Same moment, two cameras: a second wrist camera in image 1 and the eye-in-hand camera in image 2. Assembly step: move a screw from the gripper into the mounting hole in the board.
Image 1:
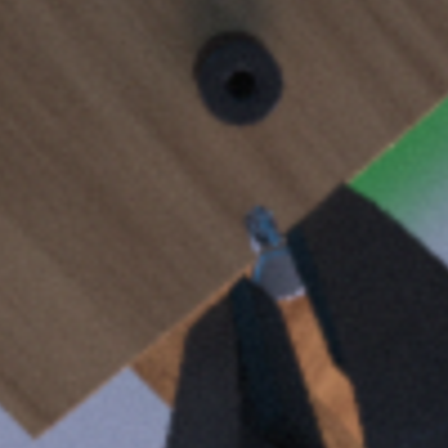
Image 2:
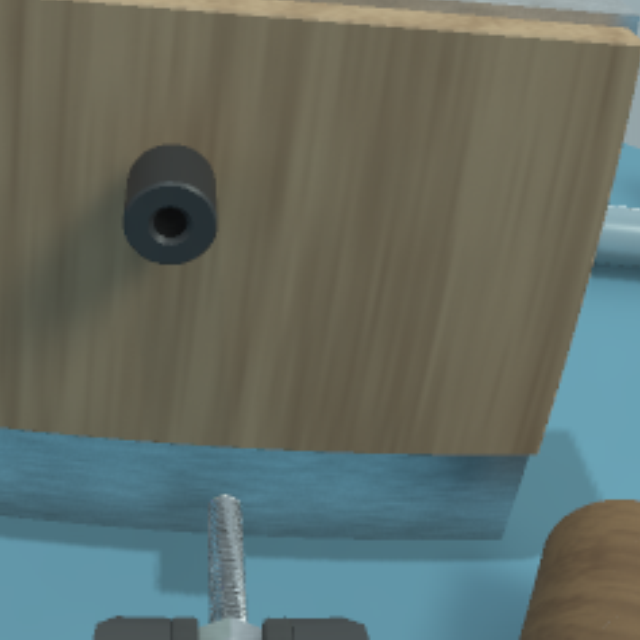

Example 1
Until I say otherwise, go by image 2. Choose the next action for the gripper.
Move the screw 0.0054 m to the left. Then slide it straight in.
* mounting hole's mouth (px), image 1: (241, 85)
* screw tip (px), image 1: (258, 219)
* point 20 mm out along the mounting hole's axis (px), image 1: (258, 115)
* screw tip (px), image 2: (224, 507)
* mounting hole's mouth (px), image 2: (170, 225)
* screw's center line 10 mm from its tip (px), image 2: (227, 588)
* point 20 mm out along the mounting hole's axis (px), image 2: (167, 309)
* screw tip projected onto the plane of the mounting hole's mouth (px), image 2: (213, 226)
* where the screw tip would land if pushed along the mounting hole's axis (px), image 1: (214, 112)
